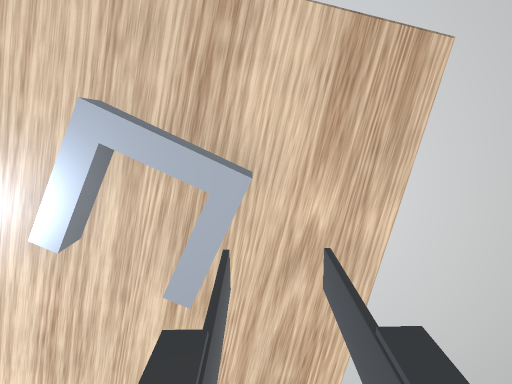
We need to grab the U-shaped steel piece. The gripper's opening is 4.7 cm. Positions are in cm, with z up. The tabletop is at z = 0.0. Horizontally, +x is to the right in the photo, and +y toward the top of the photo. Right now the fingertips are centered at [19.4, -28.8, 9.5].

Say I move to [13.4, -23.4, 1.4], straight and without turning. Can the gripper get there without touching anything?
No.
